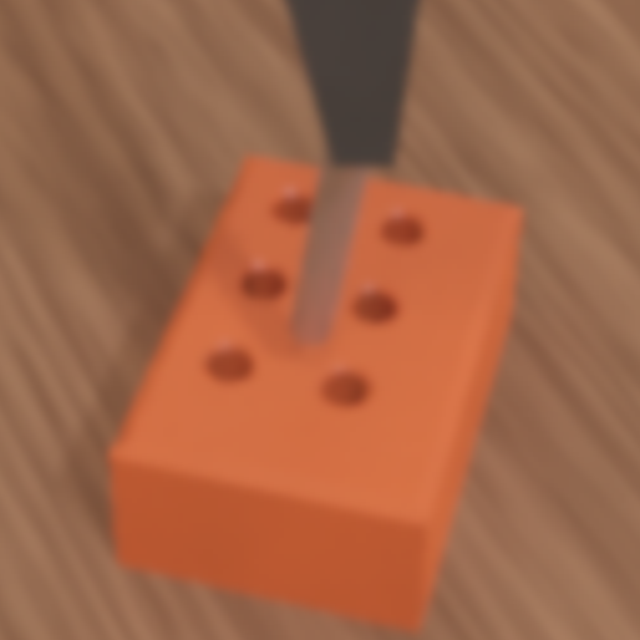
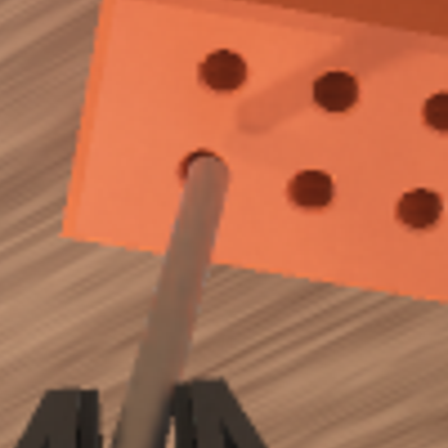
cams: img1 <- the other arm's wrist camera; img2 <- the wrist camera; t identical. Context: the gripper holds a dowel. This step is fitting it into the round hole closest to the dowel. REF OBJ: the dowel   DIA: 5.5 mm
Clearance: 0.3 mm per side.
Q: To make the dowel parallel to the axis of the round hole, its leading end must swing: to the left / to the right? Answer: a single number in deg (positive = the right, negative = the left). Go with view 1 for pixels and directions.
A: 7

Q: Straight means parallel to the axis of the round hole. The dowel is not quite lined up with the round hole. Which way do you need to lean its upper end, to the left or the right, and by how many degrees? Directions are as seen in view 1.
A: To the left, 7°

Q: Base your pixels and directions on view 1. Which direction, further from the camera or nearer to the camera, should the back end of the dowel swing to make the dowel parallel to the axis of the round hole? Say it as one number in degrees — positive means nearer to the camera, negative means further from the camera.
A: -8
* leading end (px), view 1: [310, 327]
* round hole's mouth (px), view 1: [345, 386]
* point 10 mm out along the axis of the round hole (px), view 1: [347, 330]
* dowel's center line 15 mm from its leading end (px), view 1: [326, 253]
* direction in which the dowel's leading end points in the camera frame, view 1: [-0.16, 0.65, 0.74]
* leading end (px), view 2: [209, 174]
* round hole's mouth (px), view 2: [203, 172]
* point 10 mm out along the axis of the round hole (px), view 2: [201, 210]
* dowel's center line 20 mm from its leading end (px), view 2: [183, 273]
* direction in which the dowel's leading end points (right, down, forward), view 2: [0.15, -0.49, 0.86]
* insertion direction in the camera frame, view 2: [0.01, -0.38, 0.92]
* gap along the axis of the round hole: 8.9 mm
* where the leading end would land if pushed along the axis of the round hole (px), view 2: [211, 142]
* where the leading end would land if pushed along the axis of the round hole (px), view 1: [309, 377]

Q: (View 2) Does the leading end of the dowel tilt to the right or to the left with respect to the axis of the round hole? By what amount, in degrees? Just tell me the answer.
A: 7 degrees right
